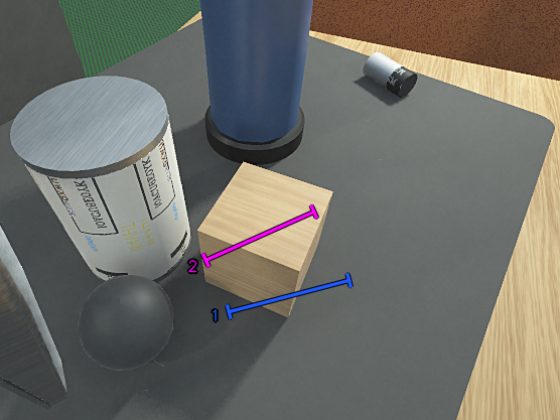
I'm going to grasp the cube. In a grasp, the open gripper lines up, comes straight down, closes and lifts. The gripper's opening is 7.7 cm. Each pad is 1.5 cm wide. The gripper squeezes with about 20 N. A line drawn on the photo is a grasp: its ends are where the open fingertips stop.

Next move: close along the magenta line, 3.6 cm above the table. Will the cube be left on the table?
Yes.
